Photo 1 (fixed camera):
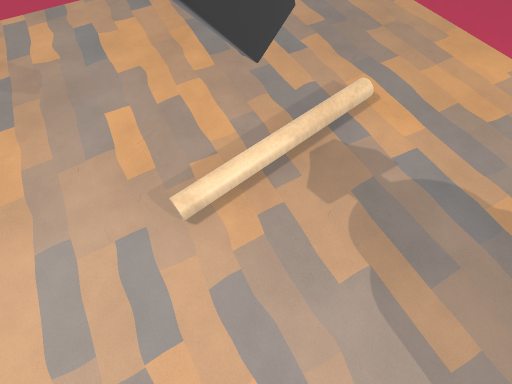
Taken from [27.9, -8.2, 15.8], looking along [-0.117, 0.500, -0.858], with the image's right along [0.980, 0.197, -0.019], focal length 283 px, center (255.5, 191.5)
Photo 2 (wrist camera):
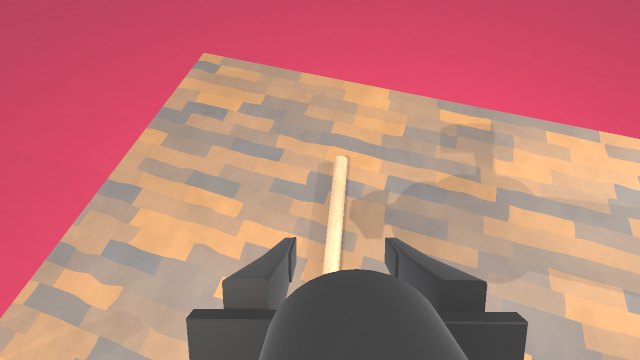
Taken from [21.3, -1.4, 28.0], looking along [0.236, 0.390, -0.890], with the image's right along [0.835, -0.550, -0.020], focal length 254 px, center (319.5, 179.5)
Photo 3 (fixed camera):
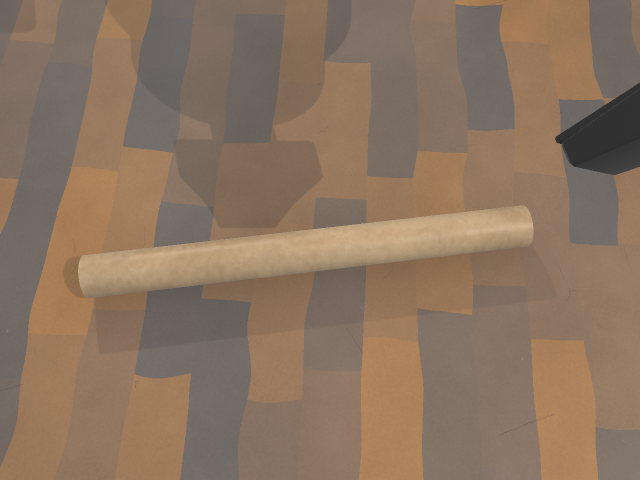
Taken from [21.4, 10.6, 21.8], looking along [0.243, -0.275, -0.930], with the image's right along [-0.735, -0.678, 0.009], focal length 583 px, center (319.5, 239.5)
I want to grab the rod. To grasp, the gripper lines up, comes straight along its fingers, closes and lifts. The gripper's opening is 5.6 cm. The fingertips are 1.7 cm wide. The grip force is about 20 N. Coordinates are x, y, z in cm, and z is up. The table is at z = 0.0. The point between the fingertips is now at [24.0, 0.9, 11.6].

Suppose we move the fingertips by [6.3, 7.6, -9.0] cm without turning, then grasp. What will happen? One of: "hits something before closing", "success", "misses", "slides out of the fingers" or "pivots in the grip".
misses

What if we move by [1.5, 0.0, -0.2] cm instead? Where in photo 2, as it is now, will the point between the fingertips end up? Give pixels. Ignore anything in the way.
[358, 237]

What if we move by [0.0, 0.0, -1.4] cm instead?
[339, 253]
